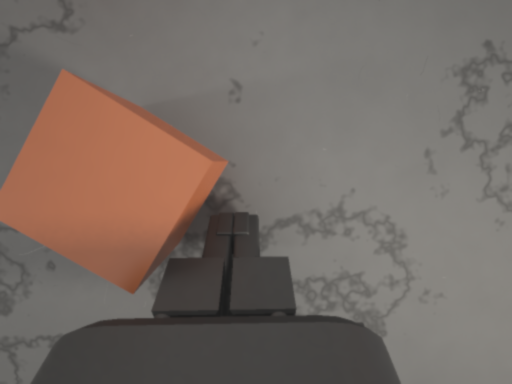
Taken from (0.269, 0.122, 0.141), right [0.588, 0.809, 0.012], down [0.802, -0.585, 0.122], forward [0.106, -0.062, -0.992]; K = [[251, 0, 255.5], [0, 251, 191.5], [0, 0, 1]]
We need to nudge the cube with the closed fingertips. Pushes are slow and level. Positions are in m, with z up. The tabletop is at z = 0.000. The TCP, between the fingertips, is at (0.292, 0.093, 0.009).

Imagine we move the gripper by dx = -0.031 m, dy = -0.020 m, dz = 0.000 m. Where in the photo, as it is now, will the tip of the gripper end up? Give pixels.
(171, 203)

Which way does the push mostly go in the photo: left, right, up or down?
left

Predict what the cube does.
It slides, and turns clockwise by about 30° (seen from above).
